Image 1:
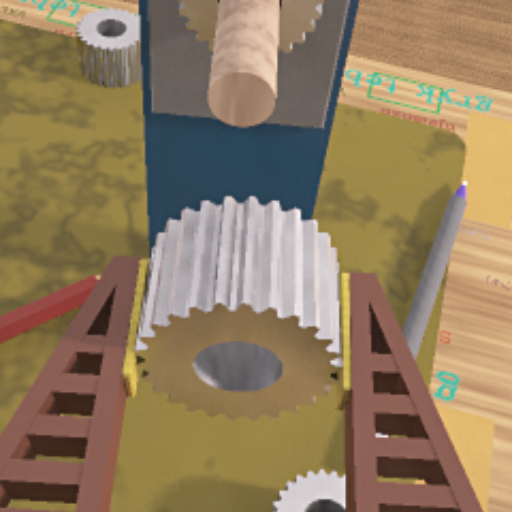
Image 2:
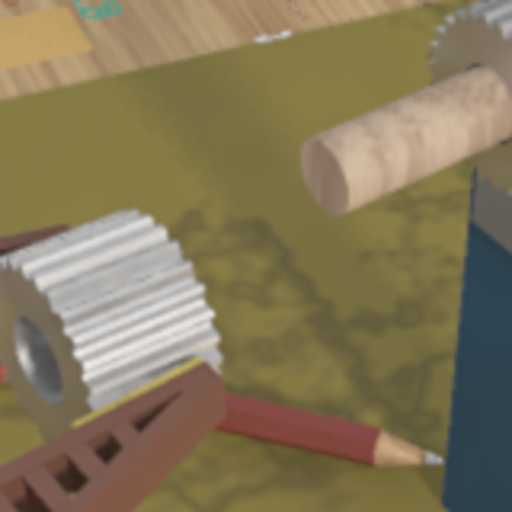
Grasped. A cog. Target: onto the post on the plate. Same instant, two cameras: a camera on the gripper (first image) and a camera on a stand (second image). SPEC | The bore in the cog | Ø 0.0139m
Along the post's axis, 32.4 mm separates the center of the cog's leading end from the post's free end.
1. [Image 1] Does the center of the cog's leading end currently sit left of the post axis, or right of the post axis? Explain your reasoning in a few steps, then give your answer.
Leading end at (244, 264), post at (241, 100)
Gap along the axis ≈ 32.4 mm
Pushed straight on, it lands at (253, 137)
Its miss has a component of 14.1 px right
Scale that way ≈ 5.16 px/mm
Offset = 14.1 / 5.16 = 2.7 mm
So: Right
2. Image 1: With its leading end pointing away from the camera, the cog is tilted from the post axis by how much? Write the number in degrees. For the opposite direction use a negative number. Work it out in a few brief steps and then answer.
If it were straight, the cog would be seen about 51° from end-on
It's seen about 48° from end-on
Its tail end leans 51 - 48 = 3° toward the camera, so its leading end points away from the camera
So: 3
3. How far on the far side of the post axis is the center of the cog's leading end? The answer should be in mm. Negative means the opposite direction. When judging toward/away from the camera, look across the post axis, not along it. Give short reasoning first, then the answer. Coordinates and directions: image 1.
Image 1: leading end at (244, 264), post at (241, 100)
Image 2: leading end at (163, 309), post at (324, 177)
Let g be the gap along the axis, d the offset away from image 1's camera, and s the offset to the right in image 1
s ≈ 2.7 mm
In image 1 it looks 27.4 mm out along the axis: 0.63 g + 0.78 d - 0.01 s = 27.4
In image 2 it looks 30.6 mm out along the axis: 0.88 g + 0.33 d - 0.34 s = 30.6
Solving: g = 32.5 mm, d = 8.9 mm
So: 8.9
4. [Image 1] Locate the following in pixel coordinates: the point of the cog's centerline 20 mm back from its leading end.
(238, 359)
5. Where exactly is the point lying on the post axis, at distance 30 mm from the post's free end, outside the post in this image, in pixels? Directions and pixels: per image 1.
(232, 218)
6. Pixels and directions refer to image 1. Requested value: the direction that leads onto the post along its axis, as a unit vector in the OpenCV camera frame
[0.04, -0.80, 0.59]
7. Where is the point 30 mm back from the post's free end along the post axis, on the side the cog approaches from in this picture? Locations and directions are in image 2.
(163, 248)
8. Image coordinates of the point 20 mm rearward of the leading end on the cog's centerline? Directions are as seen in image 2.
(47, 357)
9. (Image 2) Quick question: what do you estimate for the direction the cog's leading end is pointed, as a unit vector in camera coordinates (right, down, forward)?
[0.79, -0.37, 0.49]
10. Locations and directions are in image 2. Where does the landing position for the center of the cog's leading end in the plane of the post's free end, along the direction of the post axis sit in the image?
(334, 230)
